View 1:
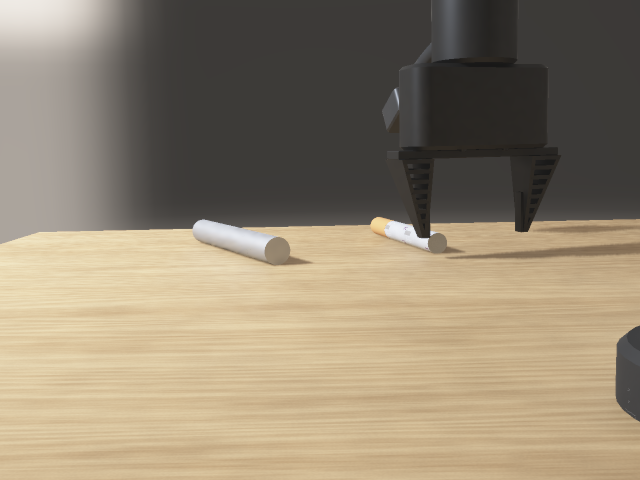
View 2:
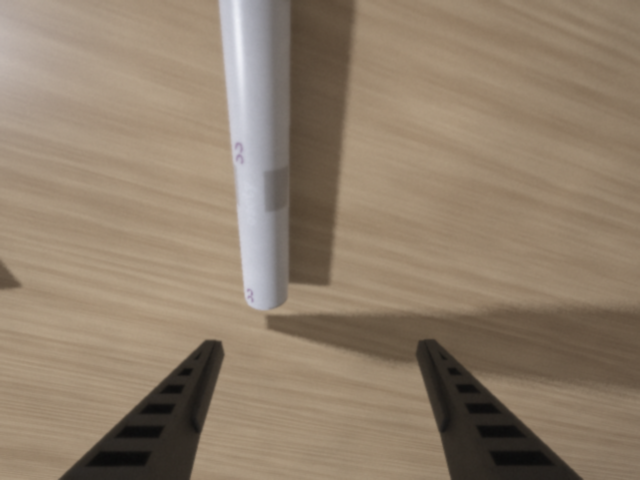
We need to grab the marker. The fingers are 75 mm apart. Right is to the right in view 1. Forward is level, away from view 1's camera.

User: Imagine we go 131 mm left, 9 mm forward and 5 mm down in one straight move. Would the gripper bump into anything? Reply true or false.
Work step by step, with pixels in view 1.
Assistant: Path of the gripper's tip: (473, 234) to (298, 244)
Height above the table: 16 mm to 10 mm
After 57 mm, a finger hits the marker at (441, 235).
Answer: true
